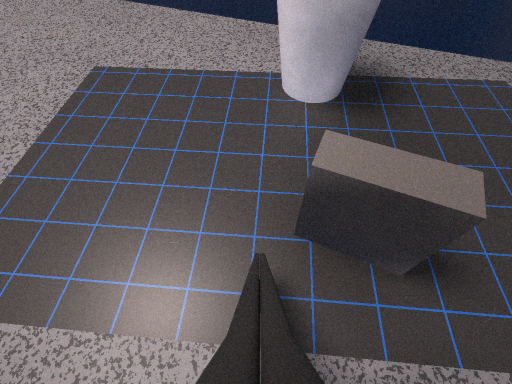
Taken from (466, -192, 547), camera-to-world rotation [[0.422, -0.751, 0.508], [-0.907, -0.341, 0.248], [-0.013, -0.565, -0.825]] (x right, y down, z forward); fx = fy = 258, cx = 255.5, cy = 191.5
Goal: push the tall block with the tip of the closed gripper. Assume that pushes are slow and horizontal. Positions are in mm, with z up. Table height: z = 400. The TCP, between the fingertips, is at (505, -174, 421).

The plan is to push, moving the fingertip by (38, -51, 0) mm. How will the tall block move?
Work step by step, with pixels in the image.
The push goes from (259, 264) to (378, 239).
In the image, it goes mostly right.
The center of mass is at (367, 210). Projected to the push's height, it's at (359, 221).
The push's line passes below the center of mass.
Pushing right, below the center of mass, turns it counterclockwise.
Answer: It slides, and turns counterclockwise by about 15° (seen from above).

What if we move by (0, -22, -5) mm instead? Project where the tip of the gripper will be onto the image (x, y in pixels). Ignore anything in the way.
(301, 286)
